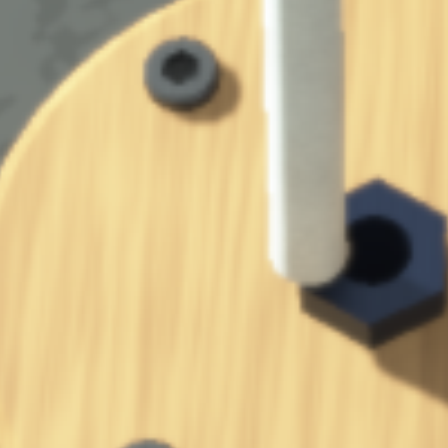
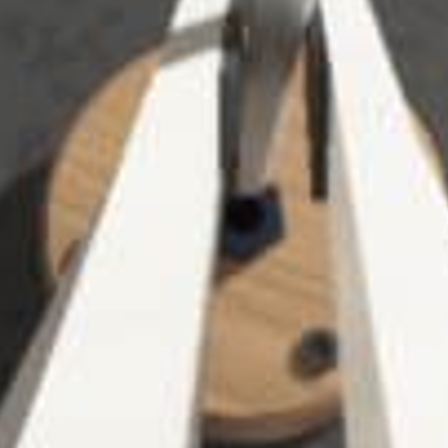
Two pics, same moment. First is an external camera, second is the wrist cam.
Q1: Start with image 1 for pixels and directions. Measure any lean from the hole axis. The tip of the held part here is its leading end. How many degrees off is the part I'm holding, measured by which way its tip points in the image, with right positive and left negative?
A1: -3°
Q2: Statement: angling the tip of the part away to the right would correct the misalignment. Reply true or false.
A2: true
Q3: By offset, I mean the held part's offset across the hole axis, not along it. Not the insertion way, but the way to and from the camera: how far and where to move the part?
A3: 0.8 mm farther from the camera
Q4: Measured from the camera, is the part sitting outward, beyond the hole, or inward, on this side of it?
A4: Inward
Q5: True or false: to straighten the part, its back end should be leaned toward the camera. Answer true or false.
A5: true
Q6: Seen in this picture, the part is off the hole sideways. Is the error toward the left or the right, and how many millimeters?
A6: Toward the left, 5.3 mm
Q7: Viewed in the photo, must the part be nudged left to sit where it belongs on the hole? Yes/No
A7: No
